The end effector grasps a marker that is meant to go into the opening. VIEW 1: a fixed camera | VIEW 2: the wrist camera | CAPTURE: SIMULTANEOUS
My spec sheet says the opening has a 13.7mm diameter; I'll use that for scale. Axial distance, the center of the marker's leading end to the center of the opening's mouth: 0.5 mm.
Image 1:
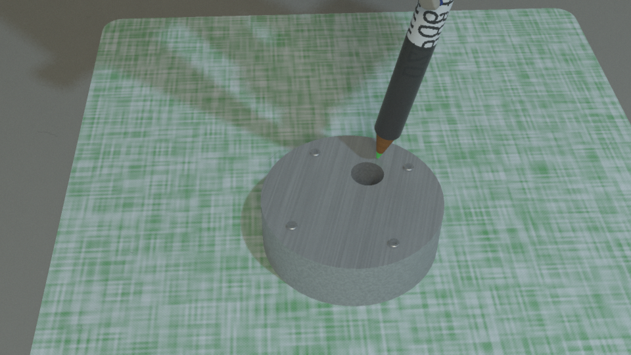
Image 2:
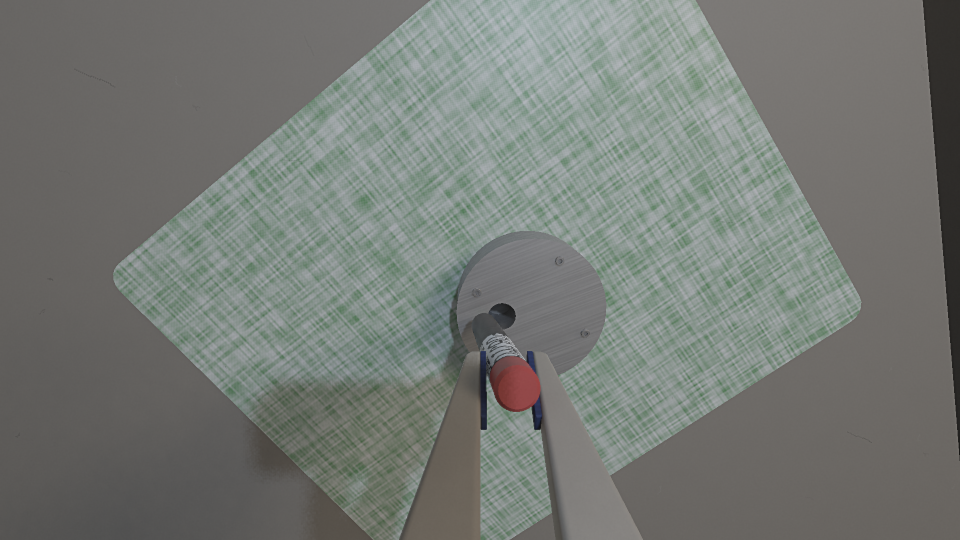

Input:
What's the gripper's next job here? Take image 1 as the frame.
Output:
Tilt the marker's tail end 9.6° to the left and 7.8° away from the viewer, pivoting on its leading end. Move the marker 0.0036 m to the left and 0.0097 m toward the viewer. Then slide it straight in.
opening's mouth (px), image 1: (367, 173)
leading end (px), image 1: (377, 157)
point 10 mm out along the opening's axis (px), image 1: (368, 156)
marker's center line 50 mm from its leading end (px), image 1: (407, 75)
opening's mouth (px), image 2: (501, 316)
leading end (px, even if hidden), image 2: (480, 319)
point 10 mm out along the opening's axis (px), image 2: (503, 323)
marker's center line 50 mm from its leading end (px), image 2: (491, 338)
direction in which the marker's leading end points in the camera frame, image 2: [-0.07, -0.04, 1.00]
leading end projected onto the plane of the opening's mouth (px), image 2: (480, 319)
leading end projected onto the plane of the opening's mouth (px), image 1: (377, 158)
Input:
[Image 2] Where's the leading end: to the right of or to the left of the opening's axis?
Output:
left
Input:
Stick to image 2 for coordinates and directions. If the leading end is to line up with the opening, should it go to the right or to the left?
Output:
right
